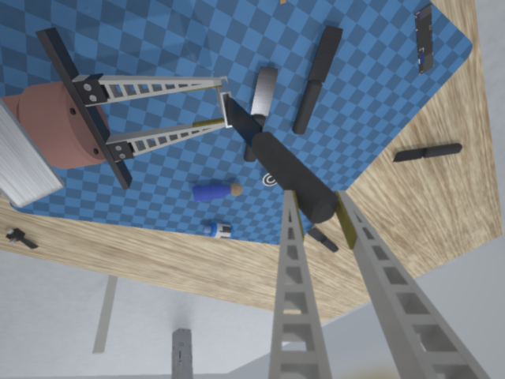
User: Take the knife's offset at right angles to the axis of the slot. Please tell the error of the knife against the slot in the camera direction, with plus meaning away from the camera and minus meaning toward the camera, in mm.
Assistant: -2 mm
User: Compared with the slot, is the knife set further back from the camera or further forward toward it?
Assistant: Further forward
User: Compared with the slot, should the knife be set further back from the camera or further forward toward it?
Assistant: Further back
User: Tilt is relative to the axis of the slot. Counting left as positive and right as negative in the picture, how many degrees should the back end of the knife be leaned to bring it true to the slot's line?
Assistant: 13.2°
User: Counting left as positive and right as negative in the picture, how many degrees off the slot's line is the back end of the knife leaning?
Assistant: -13.2°
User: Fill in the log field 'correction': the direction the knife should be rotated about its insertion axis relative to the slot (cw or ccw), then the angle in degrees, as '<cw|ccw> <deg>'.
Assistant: ccw 5.5
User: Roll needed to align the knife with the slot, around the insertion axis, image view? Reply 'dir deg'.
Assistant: ccw 5.5
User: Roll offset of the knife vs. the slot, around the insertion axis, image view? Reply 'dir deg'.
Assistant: cw 5.5
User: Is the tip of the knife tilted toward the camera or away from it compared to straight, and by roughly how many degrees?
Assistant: Toward the camera, 7.1°
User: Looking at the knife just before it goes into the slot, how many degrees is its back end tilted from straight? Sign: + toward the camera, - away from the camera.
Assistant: -7.1°
